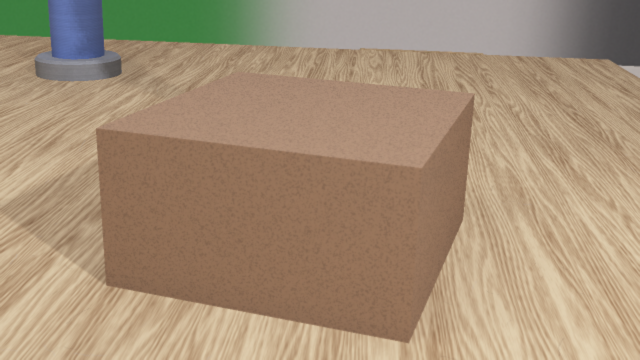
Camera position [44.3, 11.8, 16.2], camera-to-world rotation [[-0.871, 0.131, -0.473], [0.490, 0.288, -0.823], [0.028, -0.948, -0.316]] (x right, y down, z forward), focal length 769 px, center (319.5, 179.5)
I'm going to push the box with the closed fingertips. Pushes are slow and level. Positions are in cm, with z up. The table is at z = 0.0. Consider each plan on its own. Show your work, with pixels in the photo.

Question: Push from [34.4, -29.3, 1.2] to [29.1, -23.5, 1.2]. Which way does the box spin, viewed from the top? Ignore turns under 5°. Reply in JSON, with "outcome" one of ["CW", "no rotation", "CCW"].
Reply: Center of mass: [306, 180]
Path: [107, 198] to [235, 218]
Looking along the push, its line passes 0.2 cm right of the center of mass.
That leaves almost no lever to turn it.
Answer: {"outcome": "no rotation"}

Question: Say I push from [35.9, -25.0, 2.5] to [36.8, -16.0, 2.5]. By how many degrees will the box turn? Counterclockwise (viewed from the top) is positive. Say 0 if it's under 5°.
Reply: Center of mass: [306, 180]
Path: [98, 206] to [133, 280]
Looking along the push, its line passes 9.9 cm right of the center of mass.
Pushing on the right turns it counterclockwise.
Answer: 20

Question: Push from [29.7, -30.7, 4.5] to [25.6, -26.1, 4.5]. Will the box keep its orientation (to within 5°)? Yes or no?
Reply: Center of mass: [306, 180]
Path: [176, 128] to [272, 139]
Looking along the push, its line passes 4.2 cm left of the center of mass.
Pushing on the left turns it clockwise.
Answer: No

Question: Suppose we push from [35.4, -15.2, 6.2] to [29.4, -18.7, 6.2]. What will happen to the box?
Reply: Center of mass: [306, 180]
Path: [170, 194] to [269, 152]
Looking along the push, its line passes 0.1 cm right of the center of mass.
That leaves almost no lever to turn it.
Answer: It slides along with almost no turn.
